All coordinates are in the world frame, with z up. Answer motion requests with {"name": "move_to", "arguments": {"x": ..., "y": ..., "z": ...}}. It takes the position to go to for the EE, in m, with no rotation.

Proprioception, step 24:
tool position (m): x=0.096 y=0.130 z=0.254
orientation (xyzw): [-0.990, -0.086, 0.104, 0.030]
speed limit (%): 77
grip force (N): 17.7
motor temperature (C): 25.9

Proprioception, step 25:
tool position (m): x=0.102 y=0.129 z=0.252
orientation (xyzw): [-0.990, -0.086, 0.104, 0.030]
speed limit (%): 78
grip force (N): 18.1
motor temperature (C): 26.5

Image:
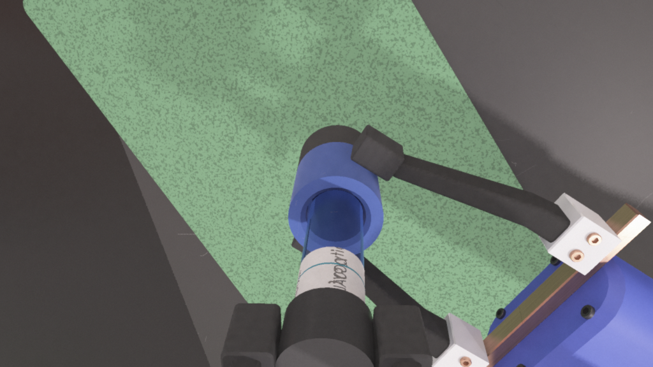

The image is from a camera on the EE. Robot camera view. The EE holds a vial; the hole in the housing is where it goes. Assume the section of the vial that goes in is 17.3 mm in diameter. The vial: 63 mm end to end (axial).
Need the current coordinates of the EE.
x=0.102 y=0.129 z=0.252
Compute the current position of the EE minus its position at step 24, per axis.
x=0.006 y=-0.001 z=-0.002
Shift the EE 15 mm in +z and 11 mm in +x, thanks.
{"name": "move_to", "arguments": {"x": 0.113, "y": 0.129, "z": 0.267}}
